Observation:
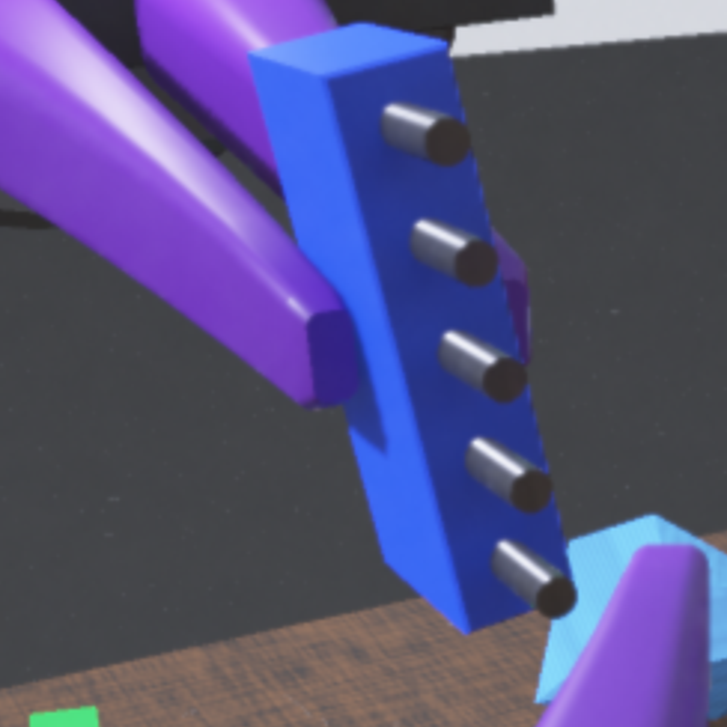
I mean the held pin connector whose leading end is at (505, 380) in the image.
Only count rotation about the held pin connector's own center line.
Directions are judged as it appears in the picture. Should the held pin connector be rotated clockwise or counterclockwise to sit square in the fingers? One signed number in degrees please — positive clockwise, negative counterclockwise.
7
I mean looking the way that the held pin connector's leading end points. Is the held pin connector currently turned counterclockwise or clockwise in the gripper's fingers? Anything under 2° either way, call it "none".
clockwise
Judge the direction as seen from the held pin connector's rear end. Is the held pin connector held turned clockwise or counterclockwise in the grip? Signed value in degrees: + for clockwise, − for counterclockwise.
7
